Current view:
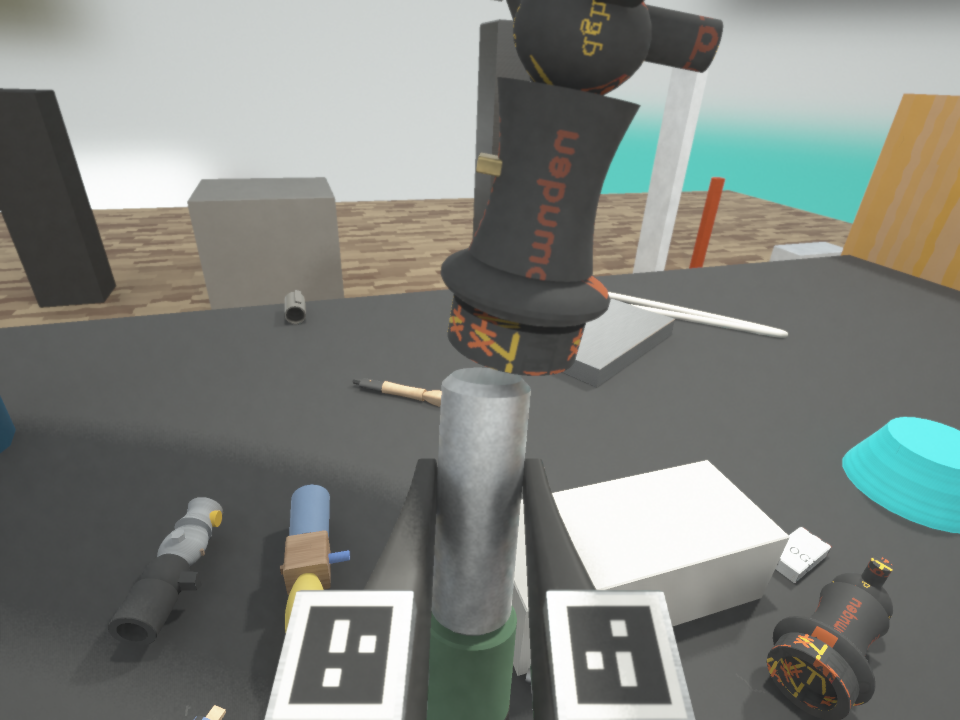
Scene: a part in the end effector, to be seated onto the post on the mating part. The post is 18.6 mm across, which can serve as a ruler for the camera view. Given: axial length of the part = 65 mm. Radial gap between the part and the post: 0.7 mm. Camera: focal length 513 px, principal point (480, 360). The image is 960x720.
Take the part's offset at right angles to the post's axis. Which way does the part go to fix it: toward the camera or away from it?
Toward the camera, 4.2 mm.
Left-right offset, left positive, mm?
-4.6 mm
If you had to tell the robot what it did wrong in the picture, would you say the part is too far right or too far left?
I'd say it's too far right.
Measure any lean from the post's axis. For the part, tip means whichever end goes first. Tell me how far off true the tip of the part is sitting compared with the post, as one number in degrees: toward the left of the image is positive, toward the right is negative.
7.2°
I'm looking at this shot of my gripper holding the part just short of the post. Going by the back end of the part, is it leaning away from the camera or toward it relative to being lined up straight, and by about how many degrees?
Toward the camera, 14.3°
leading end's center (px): (511, 344)
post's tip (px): (487, 375)
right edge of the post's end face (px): (521, 378)
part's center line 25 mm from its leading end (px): (537, 227)
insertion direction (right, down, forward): [-0.06, 0.98, 0.21]
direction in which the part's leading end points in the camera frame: [-0.17, 0.88, 0.45]
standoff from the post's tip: 6.3 mm
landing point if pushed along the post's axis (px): (509, 372)
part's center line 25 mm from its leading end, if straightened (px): (520, 222)
